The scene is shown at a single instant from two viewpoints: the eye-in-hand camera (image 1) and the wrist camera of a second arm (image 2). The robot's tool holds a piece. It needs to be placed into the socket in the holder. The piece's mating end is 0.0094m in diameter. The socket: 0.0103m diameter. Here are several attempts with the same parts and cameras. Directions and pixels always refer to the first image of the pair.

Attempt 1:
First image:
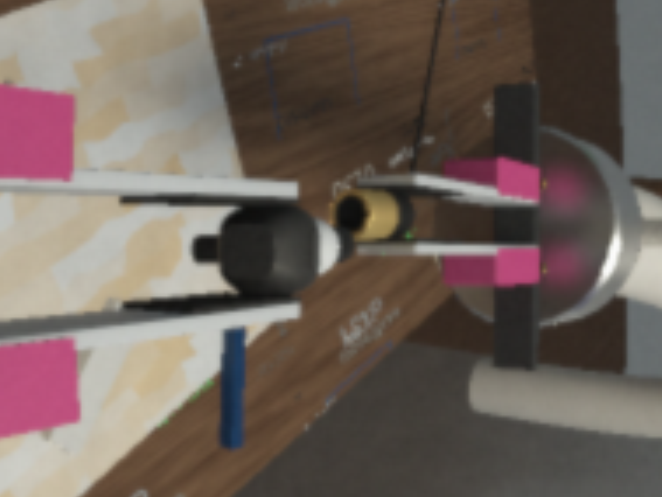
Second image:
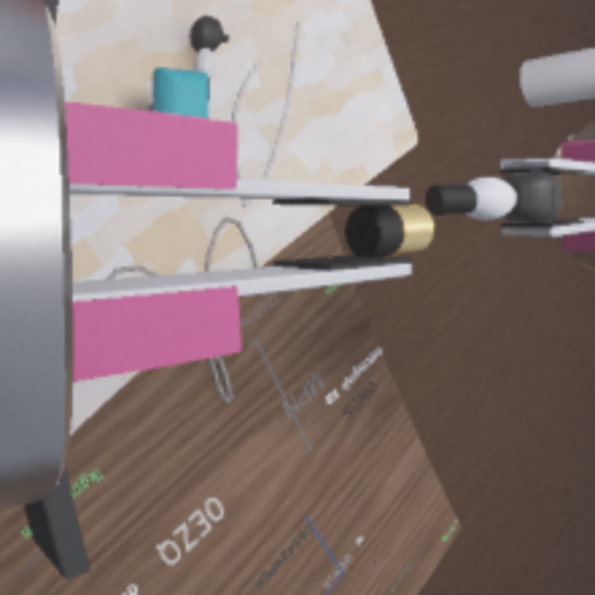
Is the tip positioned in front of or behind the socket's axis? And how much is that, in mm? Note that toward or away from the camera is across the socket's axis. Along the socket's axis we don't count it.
1.6 mm in front
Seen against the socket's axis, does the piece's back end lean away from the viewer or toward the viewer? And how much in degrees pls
15° toward
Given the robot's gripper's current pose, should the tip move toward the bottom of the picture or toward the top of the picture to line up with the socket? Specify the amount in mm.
8.3 mm up
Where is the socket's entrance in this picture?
(350, 214)
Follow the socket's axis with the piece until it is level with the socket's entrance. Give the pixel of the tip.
(355, 244)

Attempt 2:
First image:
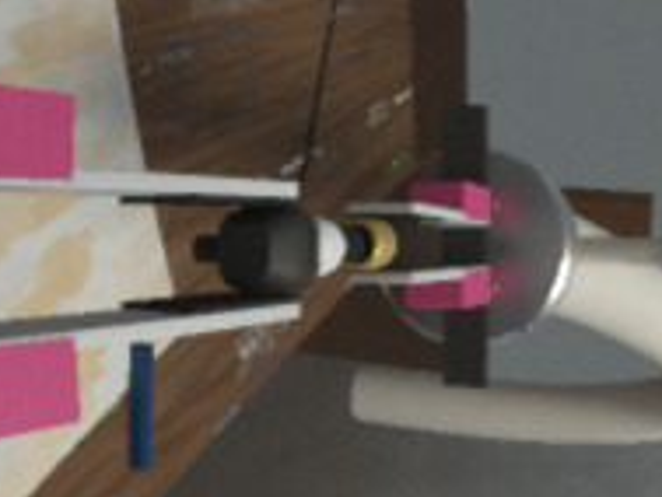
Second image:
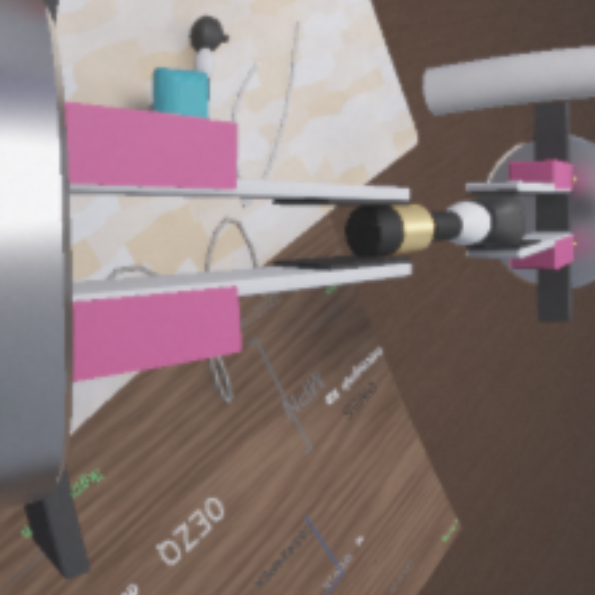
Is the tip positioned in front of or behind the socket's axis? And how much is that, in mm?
0.2 mm in front
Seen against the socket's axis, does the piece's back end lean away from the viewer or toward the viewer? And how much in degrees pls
0°
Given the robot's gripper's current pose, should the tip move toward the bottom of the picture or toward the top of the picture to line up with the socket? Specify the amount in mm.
0.1 mm down
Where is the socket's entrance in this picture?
(355, 244)
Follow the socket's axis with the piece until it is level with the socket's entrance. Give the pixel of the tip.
(355, 243)
